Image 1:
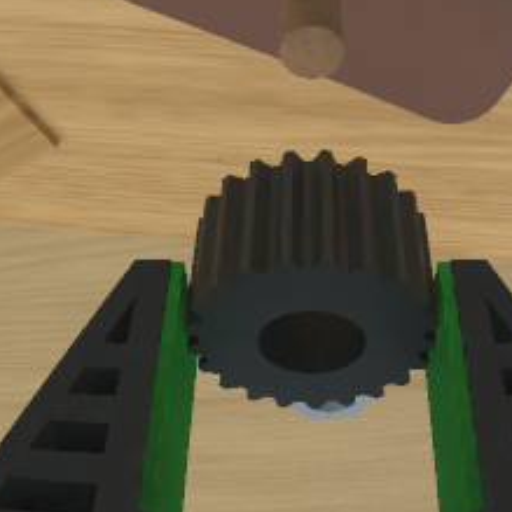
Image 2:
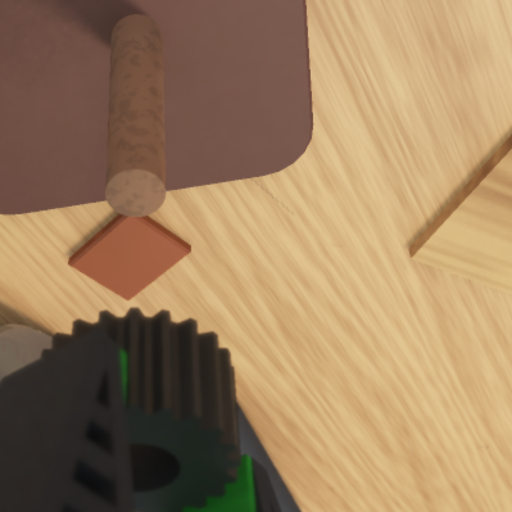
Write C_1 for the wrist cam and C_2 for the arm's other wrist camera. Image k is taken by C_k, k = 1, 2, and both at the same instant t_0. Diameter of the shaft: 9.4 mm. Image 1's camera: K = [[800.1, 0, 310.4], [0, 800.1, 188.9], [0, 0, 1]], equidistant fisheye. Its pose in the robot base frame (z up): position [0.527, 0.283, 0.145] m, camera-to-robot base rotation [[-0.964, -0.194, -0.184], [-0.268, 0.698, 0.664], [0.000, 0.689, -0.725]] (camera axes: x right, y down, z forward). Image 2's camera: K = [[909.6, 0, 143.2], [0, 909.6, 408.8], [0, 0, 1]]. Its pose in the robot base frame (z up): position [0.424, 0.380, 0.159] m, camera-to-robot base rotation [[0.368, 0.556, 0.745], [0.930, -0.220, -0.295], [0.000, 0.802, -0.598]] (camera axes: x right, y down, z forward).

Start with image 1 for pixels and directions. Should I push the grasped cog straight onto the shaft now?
Yes. It's lined up and straight, so guide it straight on.
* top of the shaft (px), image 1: (311, 52)
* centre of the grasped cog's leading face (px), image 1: (311, 236)
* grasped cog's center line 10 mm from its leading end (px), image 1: (311, 307)
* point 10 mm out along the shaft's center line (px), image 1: (311, 94)
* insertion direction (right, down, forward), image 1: [0.00, -0.69, 0.72]
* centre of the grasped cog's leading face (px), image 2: (136, 374)
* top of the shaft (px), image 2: (135, 193)
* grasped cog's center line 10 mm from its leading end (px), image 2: (135, 436)
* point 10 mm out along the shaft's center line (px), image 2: (135, 238)
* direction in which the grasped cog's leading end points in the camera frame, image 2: [0.00, -0.80, 0.60]
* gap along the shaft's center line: 36 mm
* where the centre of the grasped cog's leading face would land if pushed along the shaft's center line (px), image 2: (137, 192)
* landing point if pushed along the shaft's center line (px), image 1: (311, 55)

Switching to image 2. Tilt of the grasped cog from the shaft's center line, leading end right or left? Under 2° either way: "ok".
ok
